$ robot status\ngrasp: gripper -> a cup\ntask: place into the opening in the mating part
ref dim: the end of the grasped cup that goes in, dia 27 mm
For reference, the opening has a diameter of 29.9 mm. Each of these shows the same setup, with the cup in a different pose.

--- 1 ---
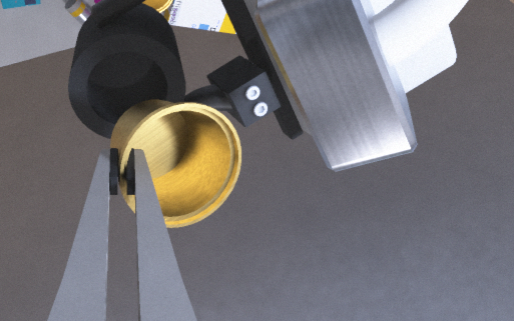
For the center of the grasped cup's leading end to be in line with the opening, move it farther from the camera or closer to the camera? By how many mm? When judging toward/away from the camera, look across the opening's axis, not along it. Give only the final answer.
closer, 2 mm
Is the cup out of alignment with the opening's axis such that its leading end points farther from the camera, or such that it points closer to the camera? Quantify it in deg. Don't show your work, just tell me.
farther, 10 deg

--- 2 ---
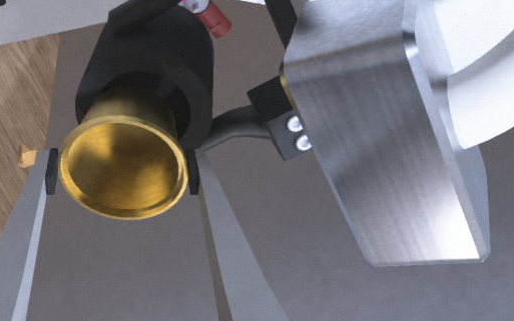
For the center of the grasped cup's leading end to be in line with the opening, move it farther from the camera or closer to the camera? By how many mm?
closer, 3 mm
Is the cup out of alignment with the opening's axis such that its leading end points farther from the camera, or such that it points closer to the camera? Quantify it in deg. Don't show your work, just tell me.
closer, 3 deg
